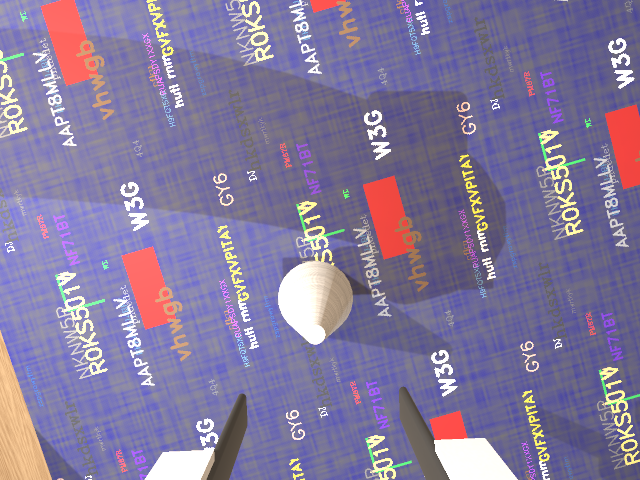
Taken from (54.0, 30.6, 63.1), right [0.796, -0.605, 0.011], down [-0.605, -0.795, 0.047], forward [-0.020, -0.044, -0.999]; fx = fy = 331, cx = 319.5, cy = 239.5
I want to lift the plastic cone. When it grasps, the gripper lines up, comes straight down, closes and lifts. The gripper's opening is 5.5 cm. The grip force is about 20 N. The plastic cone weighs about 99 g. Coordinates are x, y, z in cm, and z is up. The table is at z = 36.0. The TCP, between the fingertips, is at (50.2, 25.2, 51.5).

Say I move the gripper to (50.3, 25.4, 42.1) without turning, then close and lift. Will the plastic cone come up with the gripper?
Yes.

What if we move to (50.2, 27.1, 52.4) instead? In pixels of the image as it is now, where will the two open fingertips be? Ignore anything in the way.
(205, 381) and (371, 374)

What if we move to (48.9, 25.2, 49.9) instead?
(229, 408) and (363, 402)

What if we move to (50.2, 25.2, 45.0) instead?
(271, 345) and (370, 341)

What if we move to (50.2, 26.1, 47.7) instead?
(252, 351) and (368, 346)

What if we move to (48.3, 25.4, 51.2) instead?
(203, 433) and (352, 427)

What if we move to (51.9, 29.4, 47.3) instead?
(240, 274) and (354, 269)

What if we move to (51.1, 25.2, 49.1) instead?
(273, 368) and (401, 363)

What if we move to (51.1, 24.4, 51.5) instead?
(279, 414) and (431, 407)
